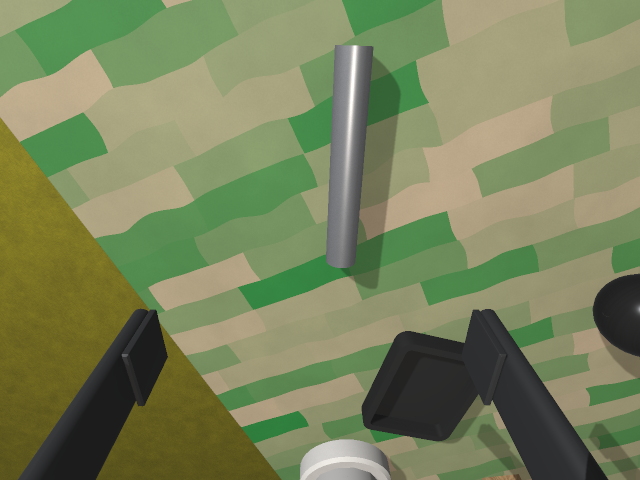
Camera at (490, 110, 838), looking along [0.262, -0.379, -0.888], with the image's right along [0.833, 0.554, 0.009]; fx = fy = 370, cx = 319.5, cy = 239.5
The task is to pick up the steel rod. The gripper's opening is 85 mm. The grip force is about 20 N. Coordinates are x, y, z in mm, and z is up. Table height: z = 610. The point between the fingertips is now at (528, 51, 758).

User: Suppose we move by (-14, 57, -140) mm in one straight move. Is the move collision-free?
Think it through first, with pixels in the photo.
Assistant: Path of the gripper's tip: (315, 333) to (351, 81)
Height above the table: 148 mm to 9 mm
Nothing is in the way.
Answer: Yes.
